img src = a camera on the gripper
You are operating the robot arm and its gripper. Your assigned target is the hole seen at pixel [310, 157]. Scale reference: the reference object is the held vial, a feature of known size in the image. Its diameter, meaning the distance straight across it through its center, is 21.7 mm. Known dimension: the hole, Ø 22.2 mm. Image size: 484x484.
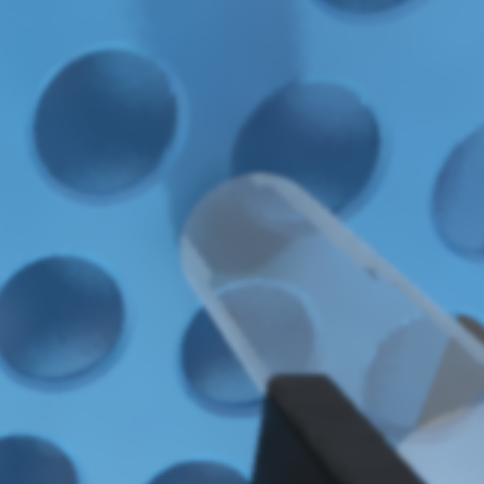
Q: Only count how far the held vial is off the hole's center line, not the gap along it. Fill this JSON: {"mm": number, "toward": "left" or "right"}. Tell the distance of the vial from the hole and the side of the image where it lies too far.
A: {"mm": 9, "toward": "left"}
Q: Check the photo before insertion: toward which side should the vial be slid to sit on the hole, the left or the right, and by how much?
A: The right, 9 mm
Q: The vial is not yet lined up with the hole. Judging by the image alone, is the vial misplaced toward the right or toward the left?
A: Toward the left
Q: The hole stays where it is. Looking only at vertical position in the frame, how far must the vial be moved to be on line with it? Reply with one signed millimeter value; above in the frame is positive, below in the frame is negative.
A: +12 mm
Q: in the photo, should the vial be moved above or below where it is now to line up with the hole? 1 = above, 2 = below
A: 1
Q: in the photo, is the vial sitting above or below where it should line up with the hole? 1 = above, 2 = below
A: 2
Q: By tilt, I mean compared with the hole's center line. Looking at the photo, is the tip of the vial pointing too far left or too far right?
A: It's pointing too far right.
